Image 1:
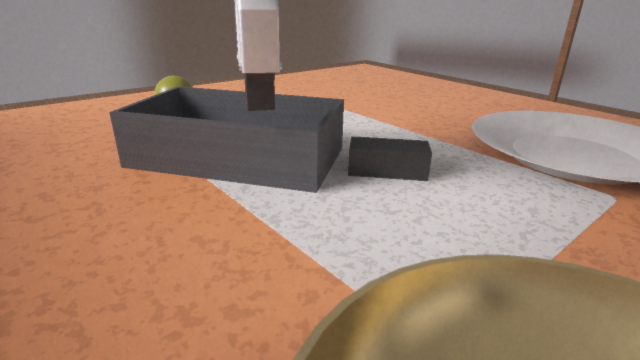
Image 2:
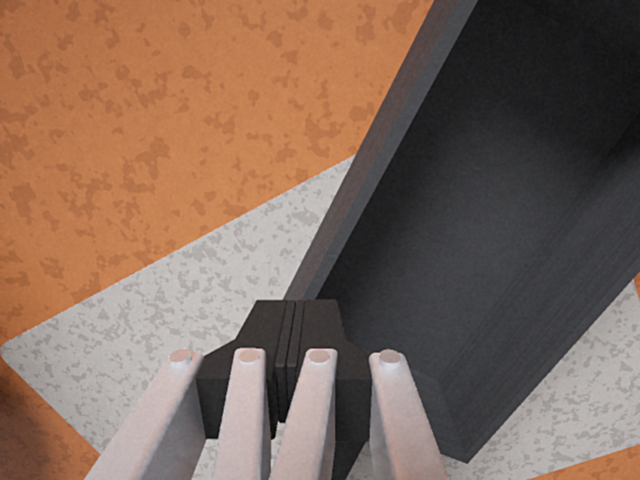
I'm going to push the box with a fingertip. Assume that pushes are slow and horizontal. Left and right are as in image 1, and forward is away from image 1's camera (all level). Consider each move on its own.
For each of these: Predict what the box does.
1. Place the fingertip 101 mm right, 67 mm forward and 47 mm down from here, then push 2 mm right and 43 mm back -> It slides, and turns clockwise by about 45° (seen from above).
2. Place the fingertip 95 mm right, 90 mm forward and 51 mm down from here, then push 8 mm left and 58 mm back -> It slides, and turns counterclockwise by about 20° (seen from above).
